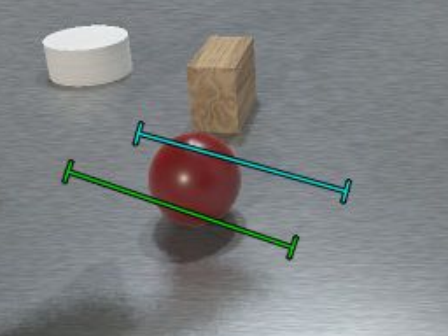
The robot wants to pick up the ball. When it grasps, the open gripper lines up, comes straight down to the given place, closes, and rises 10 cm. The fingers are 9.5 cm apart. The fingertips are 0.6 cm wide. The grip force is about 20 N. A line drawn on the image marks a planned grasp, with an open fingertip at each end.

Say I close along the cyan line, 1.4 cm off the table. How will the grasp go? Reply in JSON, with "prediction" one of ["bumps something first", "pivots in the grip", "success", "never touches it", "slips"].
{"prediction": "never touches it"}
